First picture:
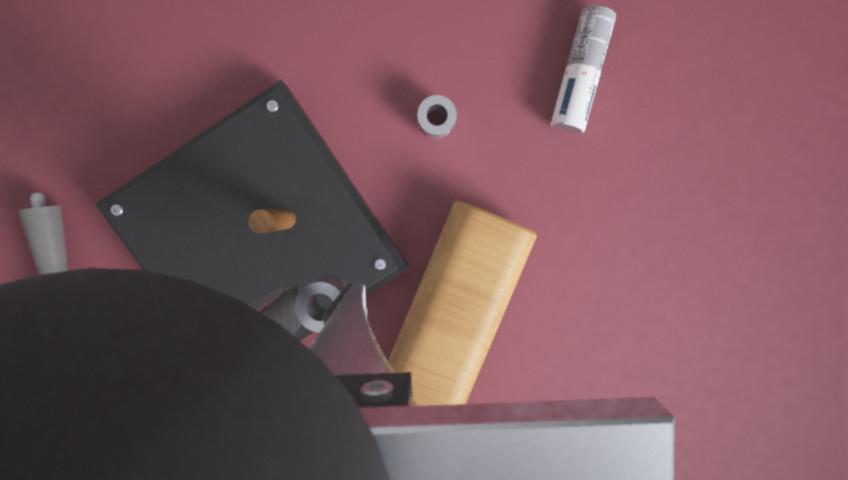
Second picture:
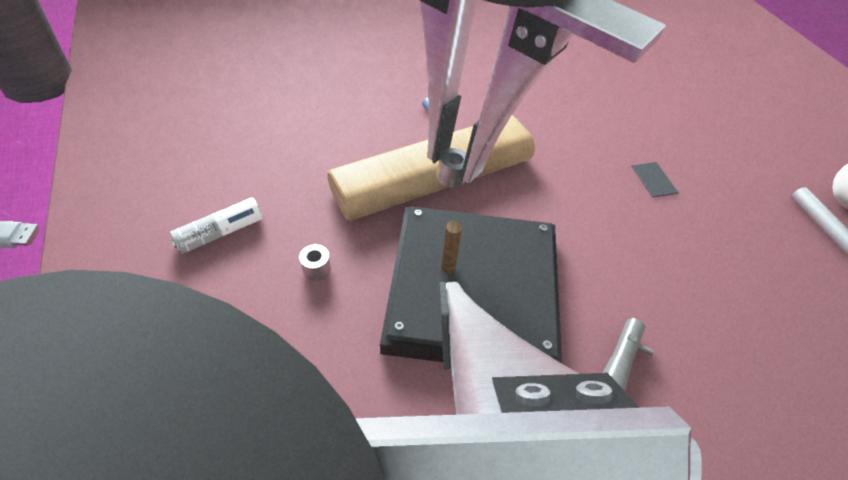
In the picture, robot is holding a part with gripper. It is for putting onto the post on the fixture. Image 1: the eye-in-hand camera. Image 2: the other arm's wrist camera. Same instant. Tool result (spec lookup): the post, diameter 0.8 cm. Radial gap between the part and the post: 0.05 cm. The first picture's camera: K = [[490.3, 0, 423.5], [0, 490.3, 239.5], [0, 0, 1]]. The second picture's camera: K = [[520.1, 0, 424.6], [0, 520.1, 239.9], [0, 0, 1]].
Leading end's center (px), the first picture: (329, 297)
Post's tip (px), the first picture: (260, 221)
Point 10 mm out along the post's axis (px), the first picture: (251, 222)
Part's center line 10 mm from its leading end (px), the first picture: (322, 304)
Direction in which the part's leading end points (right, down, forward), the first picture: [0.02, -0.12, 0.99]
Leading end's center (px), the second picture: (450, 177)
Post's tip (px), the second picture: (454, 226)
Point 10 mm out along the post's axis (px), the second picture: (456, 213)
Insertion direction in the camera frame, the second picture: [-0.05, 0.62, 0.78]
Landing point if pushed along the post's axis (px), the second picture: (450, 178)
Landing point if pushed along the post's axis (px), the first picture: (329, 296)

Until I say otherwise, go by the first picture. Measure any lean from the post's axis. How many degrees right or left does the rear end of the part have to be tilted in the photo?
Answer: 3° right.

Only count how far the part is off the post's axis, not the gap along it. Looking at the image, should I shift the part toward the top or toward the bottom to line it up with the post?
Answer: Shift it toward the top of the image.

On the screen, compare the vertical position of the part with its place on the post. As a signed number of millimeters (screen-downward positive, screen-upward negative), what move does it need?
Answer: -25.5 mm

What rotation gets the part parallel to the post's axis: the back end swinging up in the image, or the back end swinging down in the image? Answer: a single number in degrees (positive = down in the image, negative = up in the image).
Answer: -3

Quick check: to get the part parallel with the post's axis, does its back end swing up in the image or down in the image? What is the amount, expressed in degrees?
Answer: Up, 3 degrees
